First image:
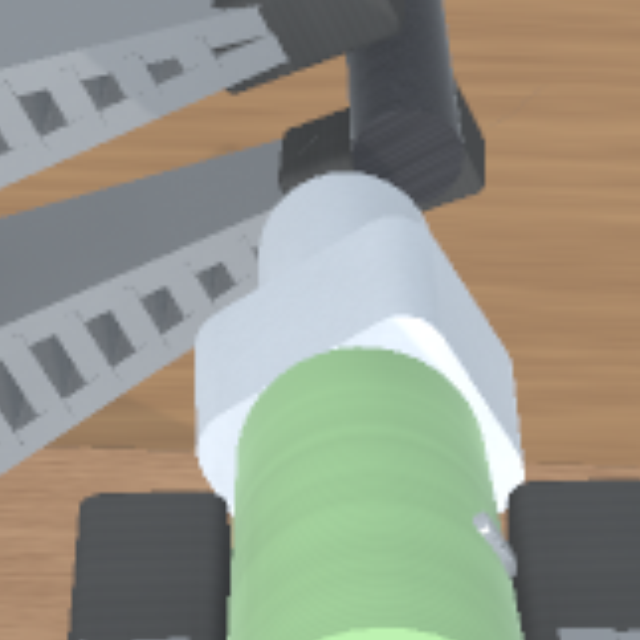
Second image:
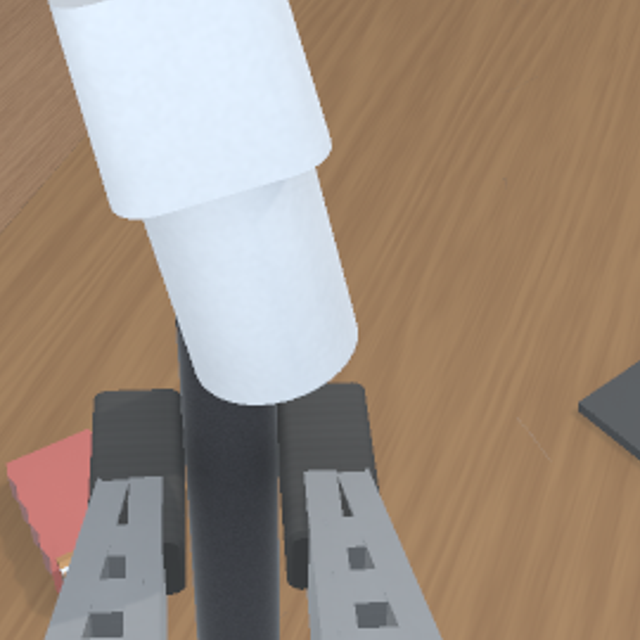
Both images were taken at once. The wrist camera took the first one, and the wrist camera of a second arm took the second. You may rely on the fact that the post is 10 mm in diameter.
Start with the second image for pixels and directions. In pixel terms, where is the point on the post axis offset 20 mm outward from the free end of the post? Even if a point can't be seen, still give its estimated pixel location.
[219, 156]

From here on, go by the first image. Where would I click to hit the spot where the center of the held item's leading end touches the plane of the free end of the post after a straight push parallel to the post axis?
[344, 229]

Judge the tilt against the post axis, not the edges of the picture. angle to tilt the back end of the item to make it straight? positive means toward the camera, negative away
-14°

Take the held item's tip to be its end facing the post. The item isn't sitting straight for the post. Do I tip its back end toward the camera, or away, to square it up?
Away

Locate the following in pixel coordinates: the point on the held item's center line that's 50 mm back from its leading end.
[364, 516]

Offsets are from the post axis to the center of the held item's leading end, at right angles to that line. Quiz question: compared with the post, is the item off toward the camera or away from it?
Away from it

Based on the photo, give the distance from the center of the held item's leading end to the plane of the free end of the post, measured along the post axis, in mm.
4 mm

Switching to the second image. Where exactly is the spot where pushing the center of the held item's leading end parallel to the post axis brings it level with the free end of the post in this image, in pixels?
[276, 378]

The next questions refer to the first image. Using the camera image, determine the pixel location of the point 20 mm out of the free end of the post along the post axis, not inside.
[420, 288]

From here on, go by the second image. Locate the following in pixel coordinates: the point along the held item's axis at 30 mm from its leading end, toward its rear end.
[191, 68]

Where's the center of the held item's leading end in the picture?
[275, 347]

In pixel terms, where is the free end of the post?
[226, 317]

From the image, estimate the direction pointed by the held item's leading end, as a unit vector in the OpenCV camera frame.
[0.25, 0.85, 0.45]

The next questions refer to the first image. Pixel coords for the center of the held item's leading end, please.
[345, 254]

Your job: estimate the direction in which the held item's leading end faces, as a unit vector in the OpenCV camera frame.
[0.00, -0.21, 0.98]

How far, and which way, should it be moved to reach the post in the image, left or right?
6 mm right

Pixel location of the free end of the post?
[408, 157]

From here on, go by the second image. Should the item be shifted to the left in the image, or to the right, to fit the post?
It should be shifted to the left.

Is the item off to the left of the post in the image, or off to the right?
It's off to the right.
